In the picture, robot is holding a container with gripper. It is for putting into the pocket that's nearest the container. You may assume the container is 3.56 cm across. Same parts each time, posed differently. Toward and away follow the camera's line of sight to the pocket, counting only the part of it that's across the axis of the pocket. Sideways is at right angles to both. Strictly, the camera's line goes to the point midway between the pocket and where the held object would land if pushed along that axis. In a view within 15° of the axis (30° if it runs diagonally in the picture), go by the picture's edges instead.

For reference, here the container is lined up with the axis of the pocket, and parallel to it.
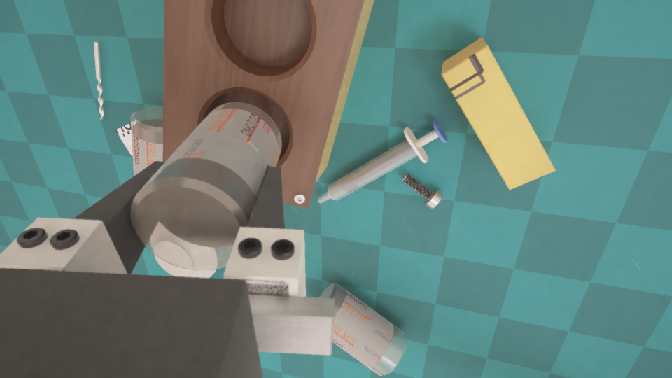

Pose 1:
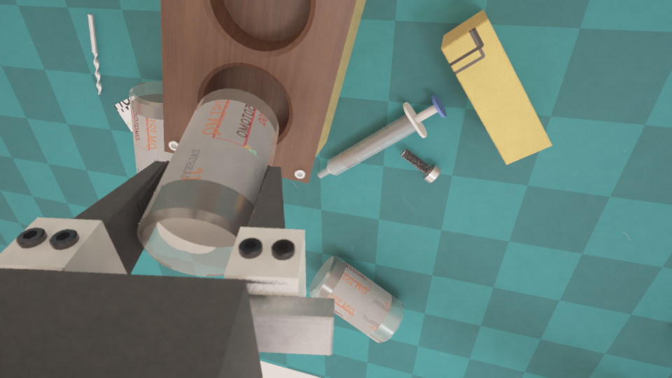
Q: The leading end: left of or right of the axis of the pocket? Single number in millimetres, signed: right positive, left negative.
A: -0.2
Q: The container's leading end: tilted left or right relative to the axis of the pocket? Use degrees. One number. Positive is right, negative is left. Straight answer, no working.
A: -6
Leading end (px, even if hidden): [238, 122]
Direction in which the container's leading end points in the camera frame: [0.01, -0.72, 0.69]

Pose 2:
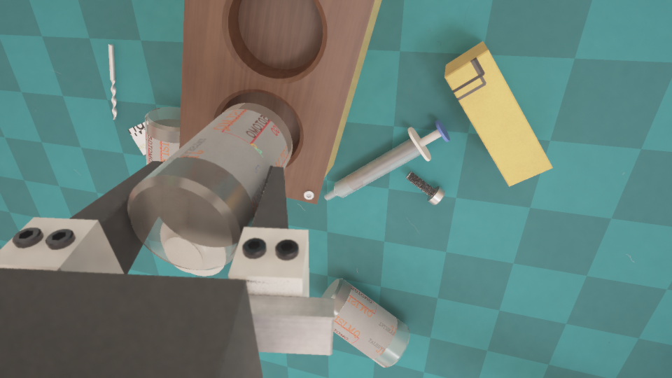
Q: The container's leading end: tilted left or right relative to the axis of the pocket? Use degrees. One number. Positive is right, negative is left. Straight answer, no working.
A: 6
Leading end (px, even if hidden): [255, 139]
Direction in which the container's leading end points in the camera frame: [0.14, -0.52, 0.84]

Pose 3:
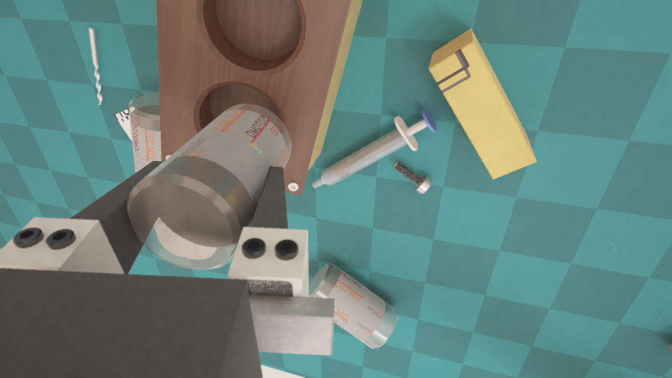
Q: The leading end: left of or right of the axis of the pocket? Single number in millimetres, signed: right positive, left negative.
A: 8.6
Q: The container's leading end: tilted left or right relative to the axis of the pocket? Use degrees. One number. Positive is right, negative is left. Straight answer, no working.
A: 8
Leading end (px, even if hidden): [254, 140]
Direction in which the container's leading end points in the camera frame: [0.13, -0.51, 0.85]

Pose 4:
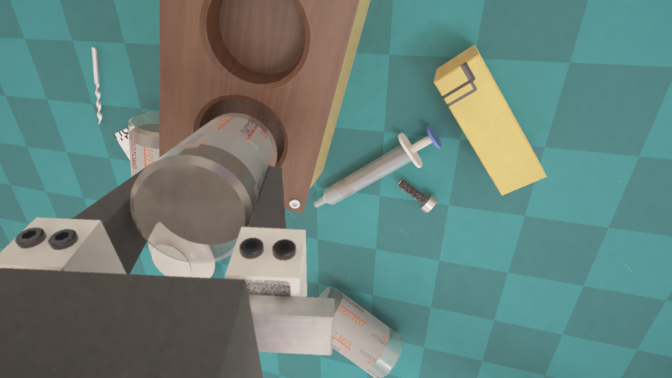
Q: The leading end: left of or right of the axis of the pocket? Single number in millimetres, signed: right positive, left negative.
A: 1.4
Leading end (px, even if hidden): [238, 150]
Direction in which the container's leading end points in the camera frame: [-0.04, -0.38, 0.93]

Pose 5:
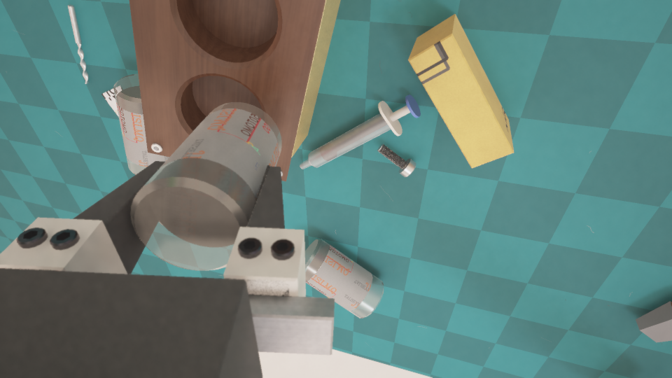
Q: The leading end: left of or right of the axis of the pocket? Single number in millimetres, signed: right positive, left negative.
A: 12.7
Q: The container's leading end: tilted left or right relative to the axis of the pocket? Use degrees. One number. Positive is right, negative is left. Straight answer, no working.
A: 5
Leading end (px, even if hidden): [243, 138]
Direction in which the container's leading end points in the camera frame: [0.03, -0.53, 0.85]

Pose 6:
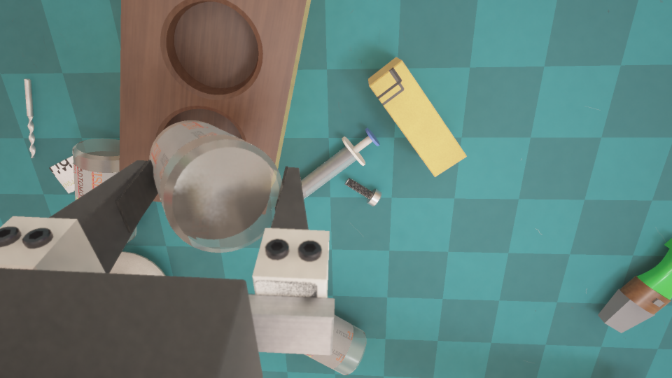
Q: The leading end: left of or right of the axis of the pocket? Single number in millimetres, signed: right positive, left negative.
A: -2.3
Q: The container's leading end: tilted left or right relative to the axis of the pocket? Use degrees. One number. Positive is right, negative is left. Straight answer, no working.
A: -12
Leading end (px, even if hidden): [193, 159]
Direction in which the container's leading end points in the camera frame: [-0.49, -0.25, 0.84]

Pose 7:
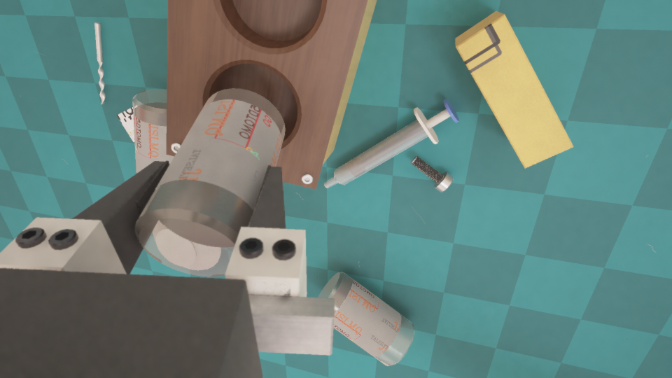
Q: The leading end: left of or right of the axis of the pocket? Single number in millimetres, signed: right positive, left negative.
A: -1.8
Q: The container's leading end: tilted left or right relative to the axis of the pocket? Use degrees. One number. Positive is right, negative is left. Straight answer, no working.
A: 3
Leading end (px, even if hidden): [245, 121]
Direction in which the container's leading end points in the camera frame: [0.08, -0.72, 0.69]
